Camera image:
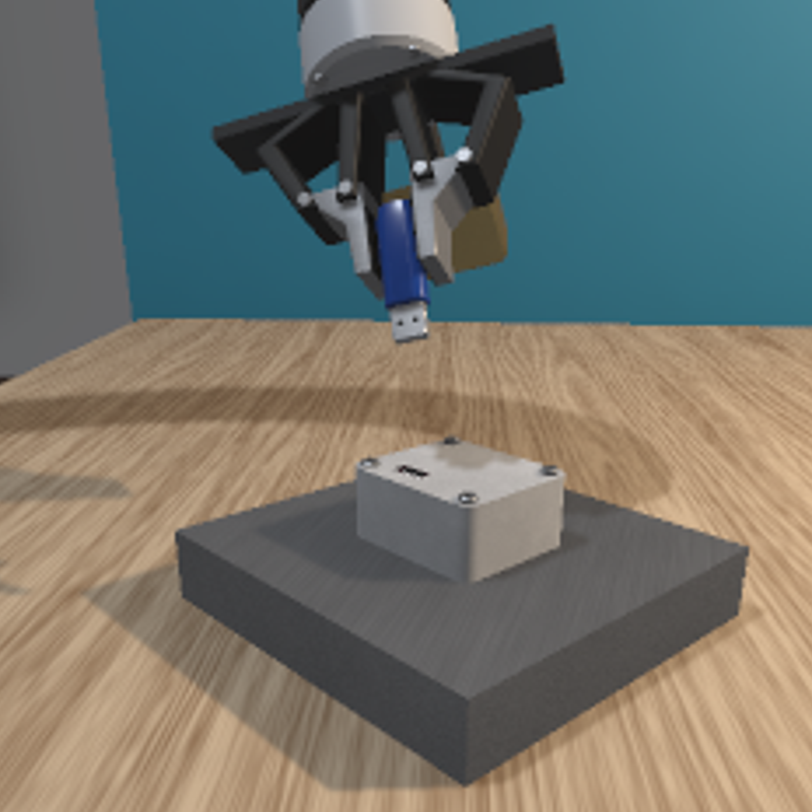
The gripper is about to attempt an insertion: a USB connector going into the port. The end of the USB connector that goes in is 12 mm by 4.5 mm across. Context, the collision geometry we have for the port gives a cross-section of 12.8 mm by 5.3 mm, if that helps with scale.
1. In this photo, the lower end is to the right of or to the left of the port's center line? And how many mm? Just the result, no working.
0 mm
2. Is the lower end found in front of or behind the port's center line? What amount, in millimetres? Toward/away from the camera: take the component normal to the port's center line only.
Hard to tell from this view: somewhere between 15 mm in front and 2 mm behind. A closer look or another angle would help.
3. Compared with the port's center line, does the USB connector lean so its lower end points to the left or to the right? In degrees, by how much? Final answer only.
Right, 6.2°
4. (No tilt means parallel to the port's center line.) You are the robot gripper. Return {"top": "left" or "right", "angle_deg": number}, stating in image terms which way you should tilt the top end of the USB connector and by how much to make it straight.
{"top": "right", "angle_deg": 6.2}
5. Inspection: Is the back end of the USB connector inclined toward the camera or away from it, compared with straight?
The back end is inclined 32.5° away from the camera.
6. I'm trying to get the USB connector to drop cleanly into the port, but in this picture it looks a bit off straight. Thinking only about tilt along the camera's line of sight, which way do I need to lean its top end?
Toward the camera
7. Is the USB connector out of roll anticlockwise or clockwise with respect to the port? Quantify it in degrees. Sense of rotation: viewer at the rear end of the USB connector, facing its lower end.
Hard to tell from this view: probably between 21.0° anticlockwise and 67.0° anticlockwise. I'd look again from closer, or from another side.
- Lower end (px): [411, 339]
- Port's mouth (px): [411, 471]
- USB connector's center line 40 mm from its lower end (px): [399, 231]
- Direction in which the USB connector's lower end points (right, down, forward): [0.11, 0.98, -0.17]
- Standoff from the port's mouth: 47 mm
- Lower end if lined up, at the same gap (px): [411, 339]
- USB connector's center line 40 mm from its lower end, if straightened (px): [411, 214]
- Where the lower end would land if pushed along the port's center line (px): [411, 471]
